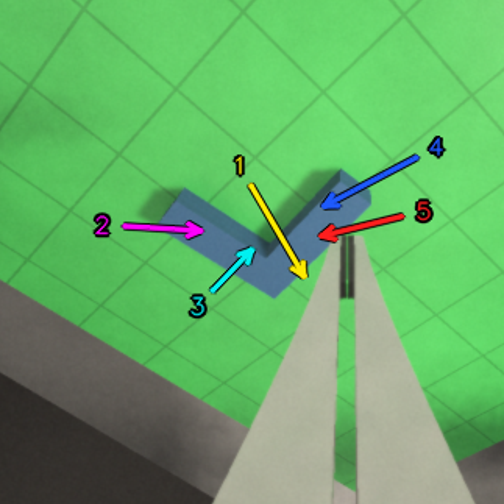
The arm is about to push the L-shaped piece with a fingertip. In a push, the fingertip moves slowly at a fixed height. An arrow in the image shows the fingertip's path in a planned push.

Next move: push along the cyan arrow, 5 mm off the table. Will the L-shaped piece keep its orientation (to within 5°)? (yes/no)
yes
